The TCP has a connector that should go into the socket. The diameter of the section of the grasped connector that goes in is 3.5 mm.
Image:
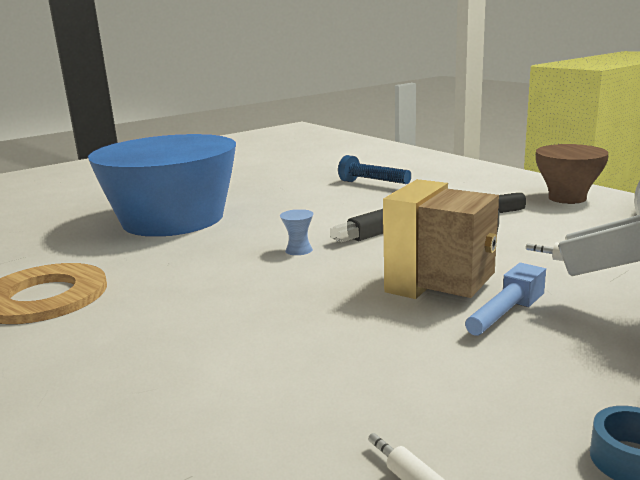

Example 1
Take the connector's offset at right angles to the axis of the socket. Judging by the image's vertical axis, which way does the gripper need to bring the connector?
Down
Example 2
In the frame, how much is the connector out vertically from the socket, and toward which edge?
1 mm, toward the top edge
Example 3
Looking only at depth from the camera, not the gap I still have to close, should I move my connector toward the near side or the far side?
Toward the near side.
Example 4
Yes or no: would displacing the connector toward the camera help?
Yes
